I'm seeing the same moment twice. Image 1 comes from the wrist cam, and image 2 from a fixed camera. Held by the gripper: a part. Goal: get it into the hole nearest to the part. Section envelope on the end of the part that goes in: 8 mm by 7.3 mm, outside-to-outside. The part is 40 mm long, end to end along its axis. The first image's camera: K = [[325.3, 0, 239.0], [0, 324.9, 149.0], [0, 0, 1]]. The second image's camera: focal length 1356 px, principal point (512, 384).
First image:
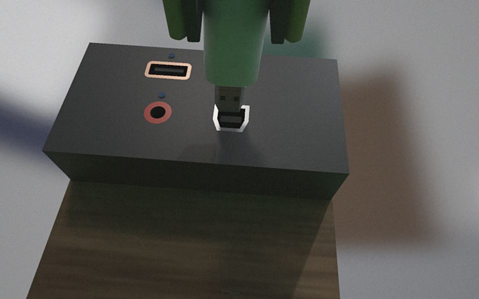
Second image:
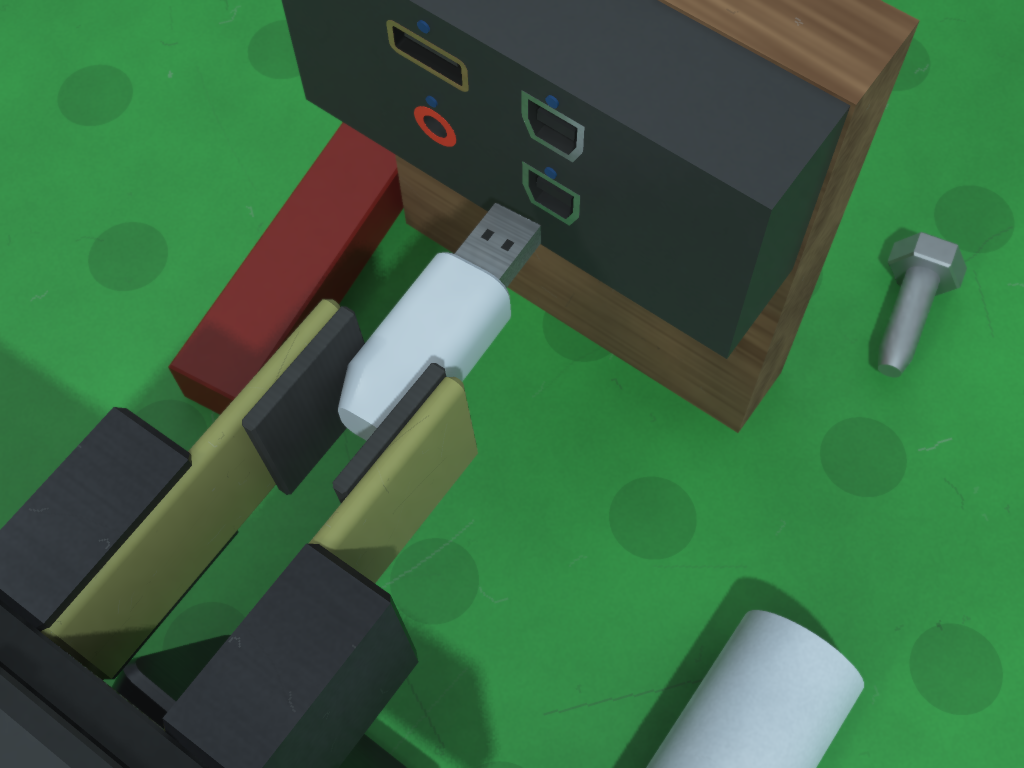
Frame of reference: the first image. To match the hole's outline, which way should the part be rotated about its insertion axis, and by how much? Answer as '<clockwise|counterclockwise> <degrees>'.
clockwise 4

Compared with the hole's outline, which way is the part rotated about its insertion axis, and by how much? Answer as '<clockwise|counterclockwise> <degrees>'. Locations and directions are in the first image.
counterclockwise 4

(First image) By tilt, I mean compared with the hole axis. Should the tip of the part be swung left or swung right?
It should be swung right.

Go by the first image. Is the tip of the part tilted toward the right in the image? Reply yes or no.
no

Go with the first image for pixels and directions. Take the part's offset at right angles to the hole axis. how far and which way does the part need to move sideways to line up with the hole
0.6 mm right

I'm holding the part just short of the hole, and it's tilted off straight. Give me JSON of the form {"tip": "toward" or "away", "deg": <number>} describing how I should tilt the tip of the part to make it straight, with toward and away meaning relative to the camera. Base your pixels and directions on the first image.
{"tip": "away", "deg": 2}

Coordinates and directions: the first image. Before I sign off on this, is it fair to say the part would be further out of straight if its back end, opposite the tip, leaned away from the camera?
Yes

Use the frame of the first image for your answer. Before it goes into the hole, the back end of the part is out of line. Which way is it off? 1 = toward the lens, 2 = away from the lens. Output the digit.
2
